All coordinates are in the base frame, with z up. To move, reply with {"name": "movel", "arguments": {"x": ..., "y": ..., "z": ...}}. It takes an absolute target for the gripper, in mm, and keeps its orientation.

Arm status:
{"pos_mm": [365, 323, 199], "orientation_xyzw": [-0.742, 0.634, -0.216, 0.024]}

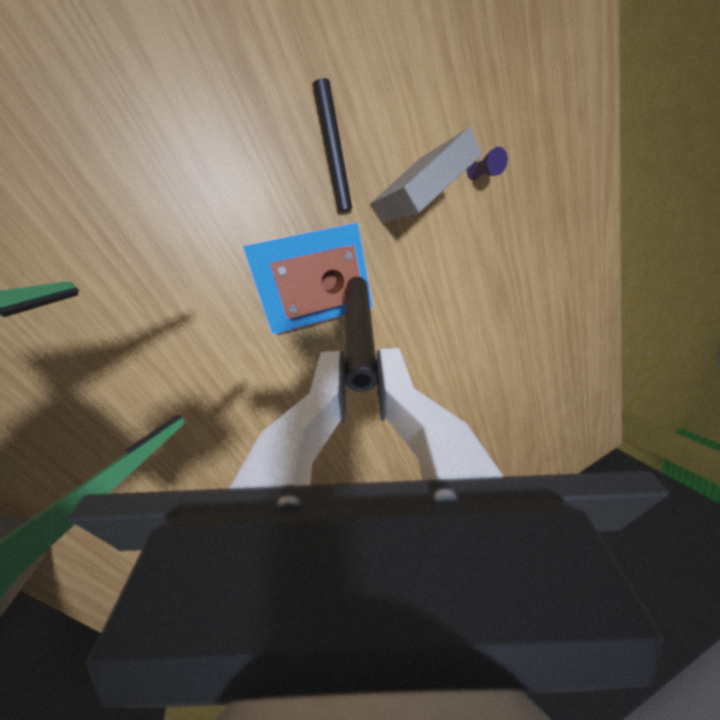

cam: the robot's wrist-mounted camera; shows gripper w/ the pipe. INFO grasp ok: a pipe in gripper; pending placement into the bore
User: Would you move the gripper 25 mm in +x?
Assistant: {"name": "movel", "arguments": {"x": 390, "y": 323, "z": 199}}
